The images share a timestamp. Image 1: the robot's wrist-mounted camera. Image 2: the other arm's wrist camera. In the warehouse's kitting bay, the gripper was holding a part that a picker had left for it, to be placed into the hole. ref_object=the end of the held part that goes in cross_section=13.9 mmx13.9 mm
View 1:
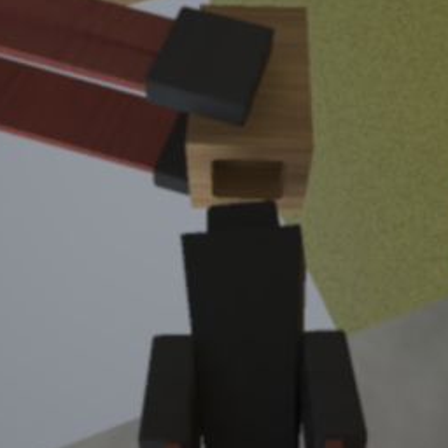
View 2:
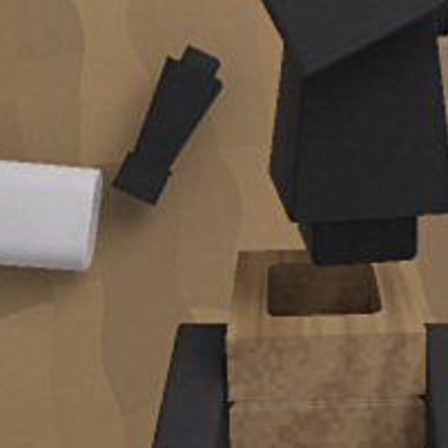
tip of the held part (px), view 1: (245, 217)
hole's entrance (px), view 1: (248, 180)
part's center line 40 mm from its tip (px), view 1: (252, 432)
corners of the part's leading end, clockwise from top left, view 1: (207, 205), (274, 199), (279, 229), (218, 234)
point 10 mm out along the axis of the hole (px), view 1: (246, 223)
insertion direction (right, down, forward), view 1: [0.04, -0.78, 0.62]
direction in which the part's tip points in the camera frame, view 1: [-0.02, -0.79, 0.61]
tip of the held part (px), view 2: (354, 244)
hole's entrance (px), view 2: (322, 287)
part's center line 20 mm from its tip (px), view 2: (356, 99)
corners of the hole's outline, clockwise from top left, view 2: (268, 263), (372, 260), (384, 313), (265, 317)
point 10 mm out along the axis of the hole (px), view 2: (321, 218)
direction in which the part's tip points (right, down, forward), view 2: [0.00, 0.99, 0.14]
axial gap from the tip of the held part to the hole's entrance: 6 mm
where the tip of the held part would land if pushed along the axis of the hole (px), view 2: (355, 287)
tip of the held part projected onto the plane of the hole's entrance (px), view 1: (245, 191)

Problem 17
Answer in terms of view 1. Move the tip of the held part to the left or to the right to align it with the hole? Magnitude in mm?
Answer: 0 mm

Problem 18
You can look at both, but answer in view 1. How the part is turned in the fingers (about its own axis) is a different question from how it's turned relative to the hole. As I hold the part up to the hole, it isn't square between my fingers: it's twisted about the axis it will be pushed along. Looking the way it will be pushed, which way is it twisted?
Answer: Counterclockwise

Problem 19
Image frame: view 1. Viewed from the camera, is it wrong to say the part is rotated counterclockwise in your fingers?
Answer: No

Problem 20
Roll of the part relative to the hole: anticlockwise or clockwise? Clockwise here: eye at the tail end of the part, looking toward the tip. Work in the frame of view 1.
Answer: anticlockwise

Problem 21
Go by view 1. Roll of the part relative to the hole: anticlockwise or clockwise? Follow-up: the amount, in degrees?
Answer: anticlockwise, 8°

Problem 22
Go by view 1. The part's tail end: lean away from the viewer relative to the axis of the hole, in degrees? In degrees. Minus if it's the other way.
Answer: +1

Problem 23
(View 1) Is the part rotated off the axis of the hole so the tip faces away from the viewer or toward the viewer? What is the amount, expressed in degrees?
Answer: toward, 1°

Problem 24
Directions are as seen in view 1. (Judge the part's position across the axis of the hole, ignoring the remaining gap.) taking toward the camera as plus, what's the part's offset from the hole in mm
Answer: -4 mm

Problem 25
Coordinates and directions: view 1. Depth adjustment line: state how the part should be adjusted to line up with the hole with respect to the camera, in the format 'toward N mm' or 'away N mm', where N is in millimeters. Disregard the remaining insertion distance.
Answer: toward 4 mm

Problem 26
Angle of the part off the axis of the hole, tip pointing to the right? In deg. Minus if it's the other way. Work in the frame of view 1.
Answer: -3

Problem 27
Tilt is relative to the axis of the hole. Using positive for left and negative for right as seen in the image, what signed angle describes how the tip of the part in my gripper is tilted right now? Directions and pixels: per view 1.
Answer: 3°
